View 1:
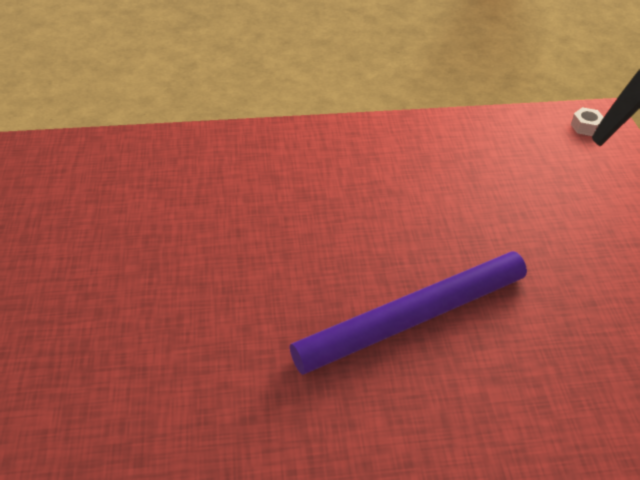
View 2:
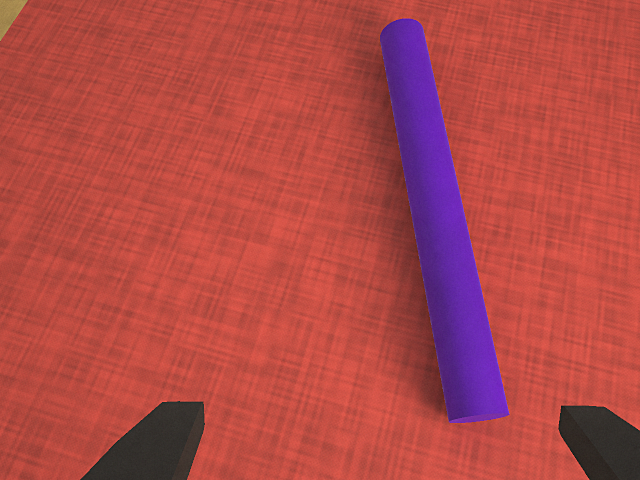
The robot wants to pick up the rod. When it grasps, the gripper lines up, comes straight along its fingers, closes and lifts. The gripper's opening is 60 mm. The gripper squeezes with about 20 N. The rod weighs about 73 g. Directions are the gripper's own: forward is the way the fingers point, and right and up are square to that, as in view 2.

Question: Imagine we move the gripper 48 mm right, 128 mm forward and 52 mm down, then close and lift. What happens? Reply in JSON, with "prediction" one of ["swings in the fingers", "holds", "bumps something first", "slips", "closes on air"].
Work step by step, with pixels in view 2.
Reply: Open fingertips: (392, 352) and (540, 353)
Their height above the table: 10 mm
Way in: clear.
The fingers overlap it by 19 mm from their tips.
Width at the pads: 23 mm
Once gripped, the pads press on it about 10° from head-on.
Weight: about 73 g
Center of mass: (434, 197)
The pads can hold that.
Answer: {"prediction": "holds"}

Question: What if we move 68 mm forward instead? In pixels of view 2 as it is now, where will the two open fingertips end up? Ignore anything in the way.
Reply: (252, 279) and (465, 281)

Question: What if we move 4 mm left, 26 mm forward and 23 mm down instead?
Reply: (213, 437) and (482, 440)

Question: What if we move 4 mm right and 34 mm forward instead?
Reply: (251, 329) and (517, 332)

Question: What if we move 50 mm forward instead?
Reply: (244, 302) and (481, 304)
